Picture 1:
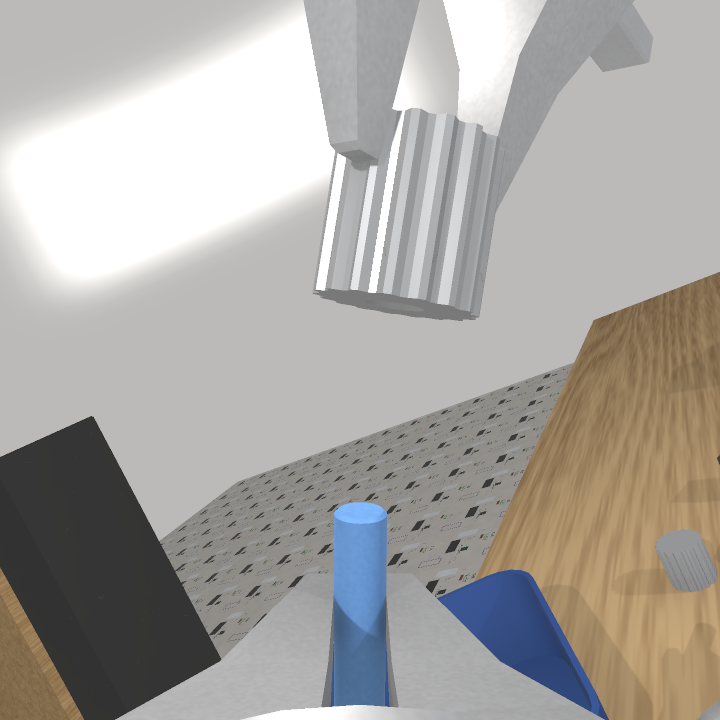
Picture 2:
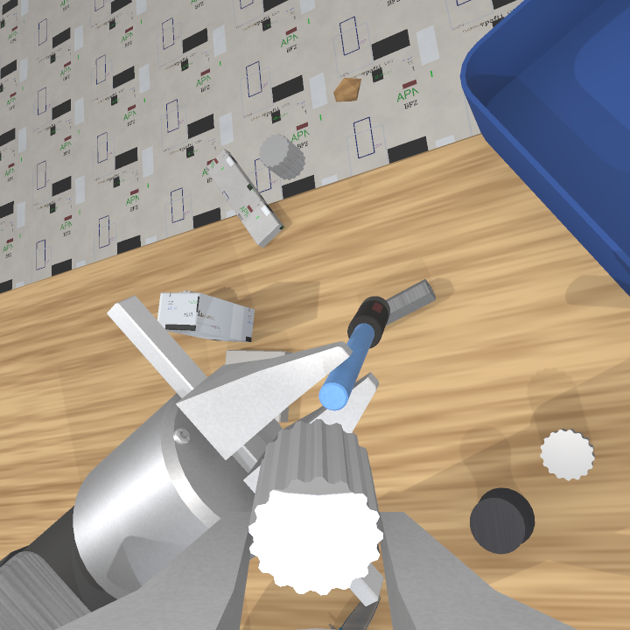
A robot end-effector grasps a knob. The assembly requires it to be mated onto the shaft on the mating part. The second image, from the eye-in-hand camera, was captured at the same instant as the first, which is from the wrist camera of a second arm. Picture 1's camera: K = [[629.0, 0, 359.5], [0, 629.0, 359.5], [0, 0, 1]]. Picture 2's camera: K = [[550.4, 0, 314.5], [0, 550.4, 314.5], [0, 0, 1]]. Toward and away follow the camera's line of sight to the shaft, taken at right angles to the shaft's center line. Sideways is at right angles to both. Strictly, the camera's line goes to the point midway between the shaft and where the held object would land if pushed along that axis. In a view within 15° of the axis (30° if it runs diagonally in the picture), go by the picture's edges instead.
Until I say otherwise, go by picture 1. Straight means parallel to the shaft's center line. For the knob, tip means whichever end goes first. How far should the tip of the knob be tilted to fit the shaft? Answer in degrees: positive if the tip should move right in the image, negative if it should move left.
+8°
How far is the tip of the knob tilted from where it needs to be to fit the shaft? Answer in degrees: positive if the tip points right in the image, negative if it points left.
-8°
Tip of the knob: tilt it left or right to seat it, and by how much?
Right by 8°
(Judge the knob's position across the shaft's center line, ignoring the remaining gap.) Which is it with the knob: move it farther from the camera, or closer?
Move it farther from the camera, 2 mm.
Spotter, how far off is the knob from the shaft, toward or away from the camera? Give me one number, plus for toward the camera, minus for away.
+2 mm
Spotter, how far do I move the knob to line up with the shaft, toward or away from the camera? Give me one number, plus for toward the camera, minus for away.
-2 mm
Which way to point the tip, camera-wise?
Away from the camera.
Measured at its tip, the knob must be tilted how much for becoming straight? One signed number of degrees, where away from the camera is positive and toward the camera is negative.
+8°
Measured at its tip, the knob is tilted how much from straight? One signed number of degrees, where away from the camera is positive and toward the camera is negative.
-8°
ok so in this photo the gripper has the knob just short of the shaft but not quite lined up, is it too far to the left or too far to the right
too far to the right
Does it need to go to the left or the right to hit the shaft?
left
